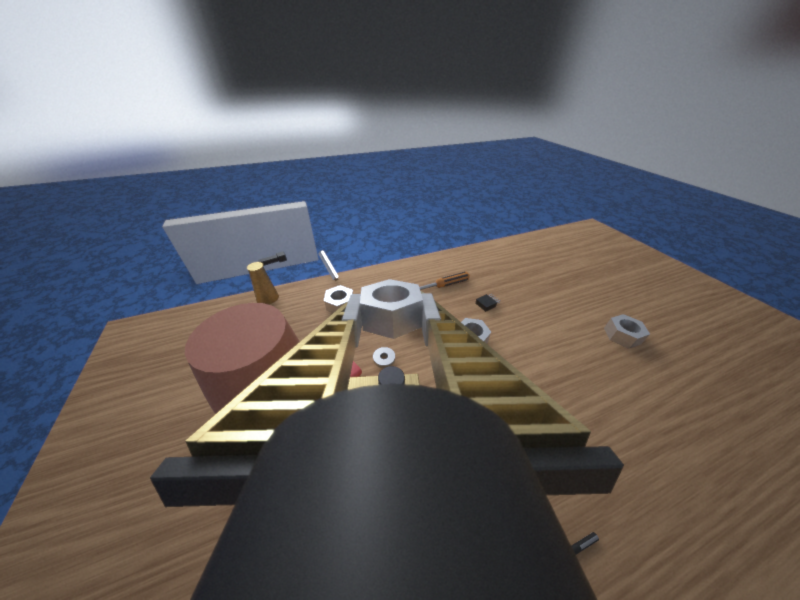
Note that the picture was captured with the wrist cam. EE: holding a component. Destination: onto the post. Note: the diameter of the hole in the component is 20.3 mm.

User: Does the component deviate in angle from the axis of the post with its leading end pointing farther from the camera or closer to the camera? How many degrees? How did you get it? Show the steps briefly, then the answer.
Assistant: If it were straight, the component would be seen about 44° from end-on
It's seen about 58° from end-on
Its rear end leans 58 - 44 = 14° farther from the camera, so its leading end points closer to the camera
Final answer: 14° closer
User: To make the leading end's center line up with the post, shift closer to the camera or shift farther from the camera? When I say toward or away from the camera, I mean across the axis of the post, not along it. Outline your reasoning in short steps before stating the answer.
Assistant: Leading end at (391, 320), post at (391, 376)
Gap along the axis ≈ 61.3 mm
Pushed straight on, it lands at (392, 380)
Its miss has a component of 4.0 px closer to the camera
Scale that way ≈ 1.22 px/mm
Offset = 4.0 / 1.22 = 3.3 mm
Final answer: Farther
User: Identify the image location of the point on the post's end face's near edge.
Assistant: (391, 388)
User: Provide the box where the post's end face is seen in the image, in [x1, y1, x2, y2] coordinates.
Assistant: [379, 366, 404, 388]
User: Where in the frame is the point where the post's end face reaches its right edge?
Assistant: (404, 376)
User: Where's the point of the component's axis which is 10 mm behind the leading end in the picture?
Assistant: (391, 304)
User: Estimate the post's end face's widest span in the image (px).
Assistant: 25
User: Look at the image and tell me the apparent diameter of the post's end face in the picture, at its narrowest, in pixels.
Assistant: 22
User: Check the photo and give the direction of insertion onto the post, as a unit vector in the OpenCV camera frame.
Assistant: [-0.01, 0.75, 0.66]
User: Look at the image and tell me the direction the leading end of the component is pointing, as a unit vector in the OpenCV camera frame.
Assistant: [0.02, 0.88, 0.47]
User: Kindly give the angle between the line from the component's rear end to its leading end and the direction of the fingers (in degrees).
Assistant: 86
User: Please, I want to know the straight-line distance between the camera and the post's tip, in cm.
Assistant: 21.0 cm
